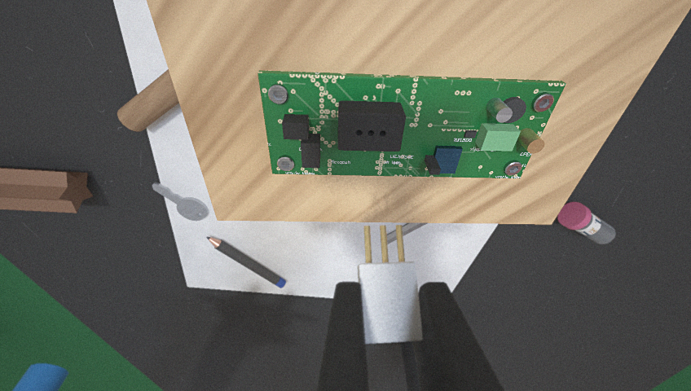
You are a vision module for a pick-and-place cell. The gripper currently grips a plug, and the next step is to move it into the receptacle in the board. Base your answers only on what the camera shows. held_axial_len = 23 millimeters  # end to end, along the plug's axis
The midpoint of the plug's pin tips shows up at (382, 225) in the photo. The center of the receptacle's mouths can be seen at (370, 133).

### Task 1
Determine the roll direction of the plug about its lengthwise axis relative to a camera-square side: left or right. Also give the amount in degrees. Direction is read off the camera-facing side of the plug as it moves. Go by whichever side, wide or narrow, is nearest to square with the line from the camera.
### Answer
Right, 10°
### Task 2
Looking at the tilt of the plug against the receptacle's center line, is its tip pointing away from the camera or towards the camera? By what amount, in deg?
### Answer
Towards, 35°
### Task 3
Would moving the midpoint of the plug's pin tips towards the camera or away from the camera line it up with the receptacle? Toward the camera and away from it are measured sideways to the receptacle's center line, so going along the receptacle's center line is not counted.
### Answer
Towards
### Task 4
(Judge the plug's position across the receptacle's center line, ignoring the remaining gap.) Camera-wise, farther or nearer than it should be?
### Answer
Farther
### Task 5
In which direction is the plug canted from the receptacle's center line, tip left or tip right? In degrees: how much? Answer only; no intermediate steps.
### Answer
Right, 5°
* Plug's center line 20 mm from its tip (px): (389, 324)
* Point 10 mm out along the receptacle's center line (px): (373, 151)
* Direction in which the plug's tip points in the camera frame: [-0.04, -0.96, 0.27]
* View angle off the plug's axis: 80°
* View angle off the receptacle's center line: 28°
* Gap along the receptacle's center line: 33.8 mm
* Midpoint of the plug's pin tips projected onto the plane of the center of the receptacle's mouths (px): (370, 146)
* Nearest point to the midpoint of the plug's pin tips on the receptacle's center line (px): (384, 210)
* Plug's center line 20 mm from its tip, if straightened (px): (396, 310)
